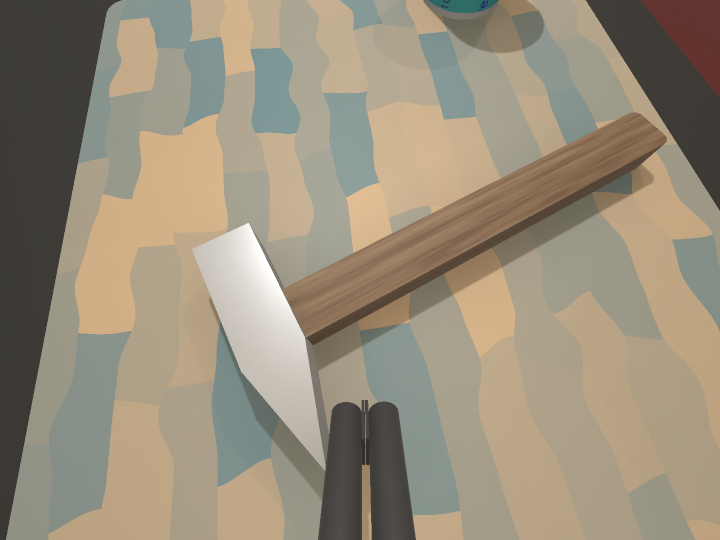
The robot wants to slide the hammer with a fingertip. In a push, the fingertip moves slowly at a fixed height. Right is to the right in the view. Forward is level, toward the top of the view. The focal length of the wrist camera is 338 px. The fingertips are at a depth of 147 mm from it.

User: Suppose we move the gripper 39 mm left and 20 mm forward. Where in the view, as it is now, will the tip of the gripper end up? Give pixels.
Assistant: [279, 365]

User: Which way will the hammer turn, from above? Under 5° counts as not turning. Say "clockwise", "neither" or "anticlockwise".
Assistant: clockwise
